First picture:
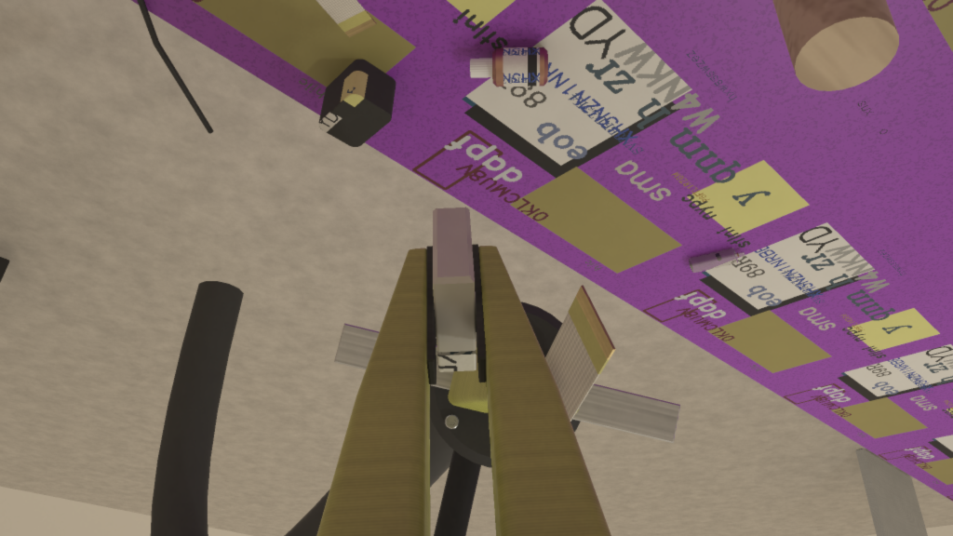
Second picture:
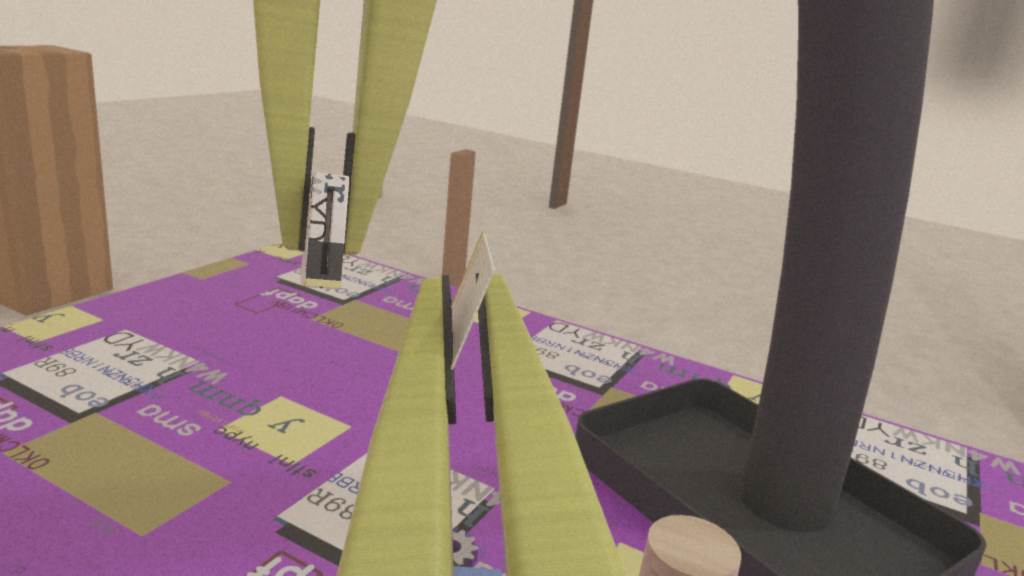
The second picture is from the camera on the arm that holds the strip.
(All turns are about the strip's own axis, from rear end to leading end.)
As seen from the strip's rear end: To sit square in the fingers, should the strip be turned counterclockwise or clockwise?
counterclockwise
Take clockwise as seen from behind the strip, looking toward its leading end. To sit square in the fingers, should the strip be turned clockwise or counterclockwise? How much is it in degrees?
26 degrees counterclockwise
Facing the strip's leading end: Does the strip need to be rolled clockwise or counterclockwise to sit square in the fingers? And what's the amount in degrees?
26 degrees clockwise
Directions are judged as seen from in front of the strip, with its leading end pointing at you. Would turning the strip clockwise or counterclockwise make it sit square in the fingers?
clockwise
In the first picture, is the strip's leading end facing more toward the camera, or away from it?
toward
